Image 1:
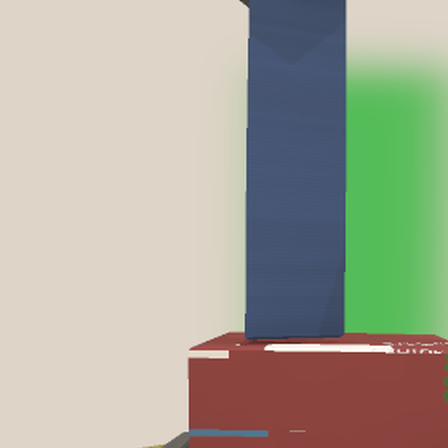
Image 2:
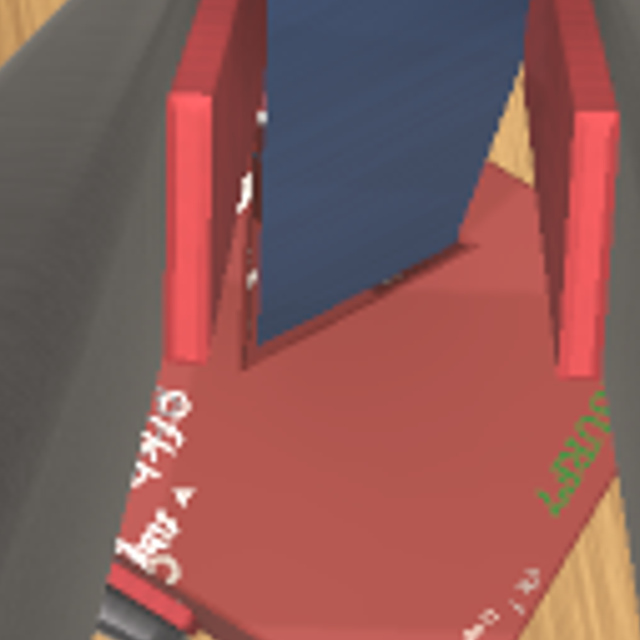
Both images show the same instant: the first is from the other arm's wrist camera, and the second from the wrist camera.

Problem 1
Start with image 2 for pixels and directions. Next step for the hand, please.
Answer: It's lined up and straight, so push it straight in.
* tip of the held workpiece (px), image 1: (282, 337)
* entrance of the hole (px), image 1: (281, 341)
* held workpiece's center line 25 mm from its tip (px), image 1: (283, 178)
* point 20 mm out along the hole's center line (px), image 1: (282, 214)
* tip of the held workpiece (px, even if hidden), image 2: (325, 240)
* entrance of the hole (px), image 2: (323, 240)
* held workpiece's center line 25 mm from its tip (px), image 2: (338, 157)
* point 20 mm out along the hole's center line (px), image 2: (332, 176)
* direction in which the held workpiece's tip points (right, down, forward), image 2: [-0.03, 0.35, 0.94]
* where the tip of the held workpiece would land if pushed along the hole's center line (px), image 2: (325, 241)
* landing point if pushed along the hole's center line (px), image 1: (282, 341)
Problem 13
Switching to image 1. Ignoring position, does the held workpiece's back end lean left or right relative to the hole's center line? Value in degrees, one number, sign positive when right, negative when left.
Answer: 0.0
